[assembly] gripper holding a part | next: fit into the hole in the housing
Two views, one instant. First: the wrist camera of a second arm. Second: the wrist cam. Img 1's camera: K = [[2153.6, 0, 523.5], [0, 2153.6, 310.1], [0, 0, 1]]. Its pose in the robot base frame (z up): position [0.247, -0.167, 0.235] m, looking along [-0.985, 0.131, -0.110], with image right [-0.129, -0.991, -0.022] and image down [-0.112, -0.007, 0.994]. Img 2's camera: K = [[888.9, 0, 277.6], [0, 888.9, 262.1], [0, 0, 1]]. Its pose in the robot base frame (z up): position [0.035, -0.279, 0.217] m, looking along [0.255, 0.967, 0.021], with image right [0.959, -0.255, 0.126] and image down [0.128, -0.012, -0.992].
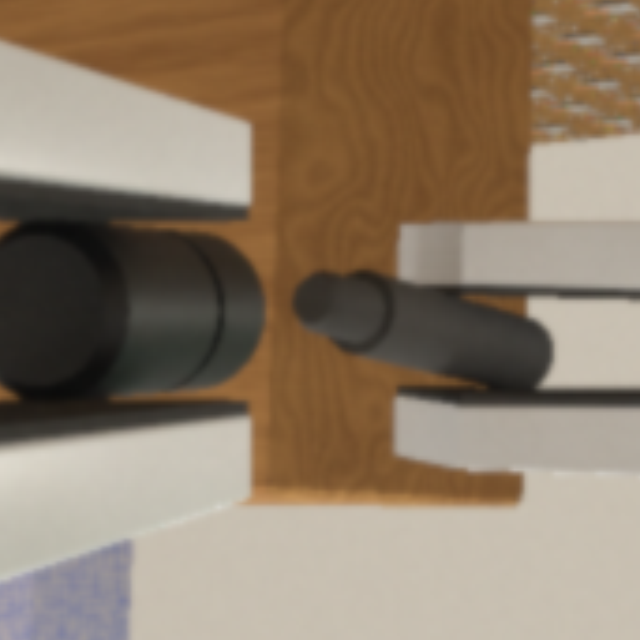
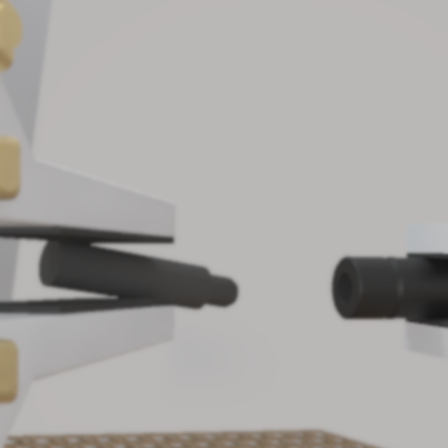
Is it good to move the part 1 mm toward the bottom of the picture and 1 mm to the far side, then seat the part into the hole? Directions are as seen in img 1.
No. Swing the part's tail end 8.8° toward the top of the picture and 15.4° to the far side, pivoting on its tip. Then make that move, and slide it straight in.
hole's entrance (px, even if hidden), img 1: (193, 310)
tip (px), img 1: (312, 299)
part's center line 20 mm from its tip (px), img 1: (440, 333)
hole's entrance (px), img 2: (344, 288)
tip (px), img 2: (231, 293)
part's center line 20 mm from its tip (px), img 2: (133, 276)
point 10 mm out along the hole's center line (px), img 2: (296, 288)
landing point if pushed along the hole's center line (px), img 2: (346, 293)
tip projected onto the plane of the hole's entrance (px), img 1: (200, 297)
